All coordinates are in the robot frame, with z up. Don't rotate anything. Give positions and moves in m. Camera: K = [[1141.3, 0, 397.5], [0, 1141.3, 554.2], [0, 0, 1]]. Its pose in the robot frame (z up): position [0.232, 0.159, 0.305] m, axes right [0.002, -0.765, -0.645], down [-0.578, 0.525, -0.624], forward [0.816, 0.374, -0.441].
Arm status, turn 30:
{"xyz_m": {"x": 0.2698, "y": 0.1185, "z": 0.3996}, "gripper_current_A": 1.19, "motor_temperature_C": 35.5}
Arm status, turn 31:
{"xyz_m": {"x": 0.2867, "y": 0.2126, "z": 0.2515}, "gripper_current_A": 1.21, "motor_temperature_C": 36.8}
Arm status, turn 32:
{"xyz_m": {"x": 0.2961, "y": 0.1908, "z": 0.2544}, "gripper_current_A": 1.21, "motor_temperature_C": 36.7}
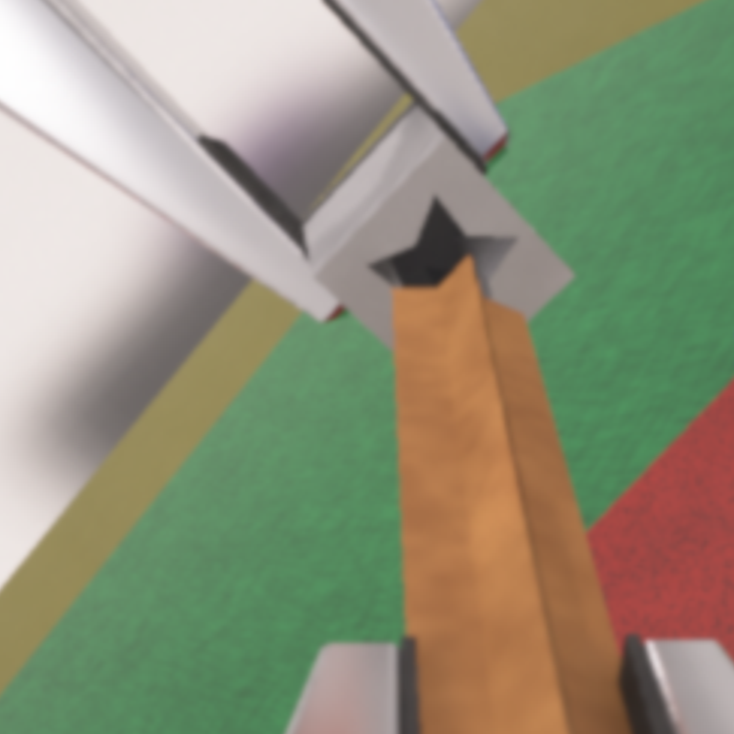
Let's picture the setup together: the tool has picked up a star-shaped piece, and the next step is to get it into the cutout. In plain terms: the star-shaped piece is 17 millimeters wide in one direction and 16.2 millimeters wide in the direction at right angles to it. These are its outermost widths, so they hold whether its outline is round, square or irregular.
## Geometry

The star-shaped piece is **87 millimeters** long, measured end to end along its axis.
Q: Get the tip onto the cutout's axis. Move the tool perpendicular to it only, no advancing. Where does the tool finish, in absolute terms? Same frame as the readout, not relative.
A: {"x": 0.2964, "y": 0.1888, "z": 0.2546}

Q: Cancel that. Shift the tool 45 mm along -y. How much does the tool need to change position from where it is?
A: {"x": 0.0000, "y": -0.0450, "z": 0.0000}

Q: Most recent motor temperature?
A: 36.7 C
